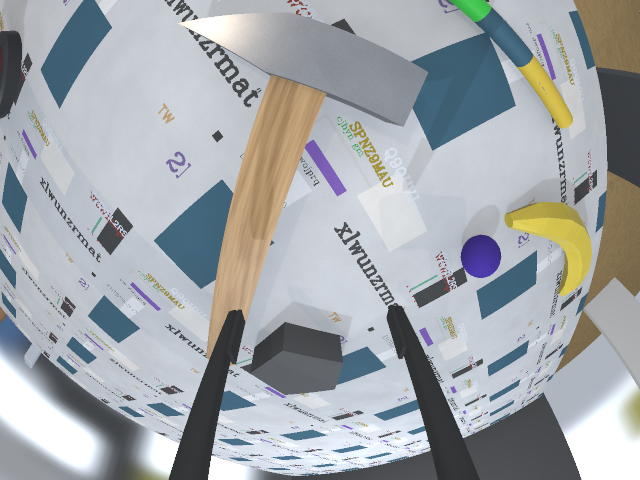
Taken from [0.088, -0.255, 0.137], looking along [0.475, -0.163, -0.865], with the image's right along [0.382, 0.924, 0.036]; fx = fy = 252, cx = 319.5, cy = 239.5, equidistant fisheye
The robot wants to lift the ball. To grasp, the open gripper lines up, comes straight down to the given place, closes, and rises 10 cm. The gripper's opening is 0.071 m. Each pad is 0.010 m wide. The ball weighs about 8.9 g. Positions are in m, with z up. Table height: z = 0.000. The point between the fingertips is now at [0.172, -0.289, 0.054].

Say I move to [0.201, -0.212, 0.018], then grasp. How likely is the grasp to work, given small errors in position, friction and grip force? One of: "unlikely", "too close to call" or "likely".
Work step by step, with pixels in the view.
Open fingertips: [391, 265] and [483, 259]
Their height above the table: 0.018 m
Way in: a finger hits the ball at [493, 268].
Answer: unlikely

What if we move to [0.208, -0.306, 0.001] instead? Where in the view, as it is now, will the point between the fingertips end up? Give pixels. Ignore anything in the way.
[312, 300]

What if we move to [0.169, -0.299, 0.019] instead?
[297, 274]

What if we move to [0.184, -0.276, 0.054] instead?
[348, 322]

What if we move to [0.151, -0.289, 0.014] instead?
[299, 239]
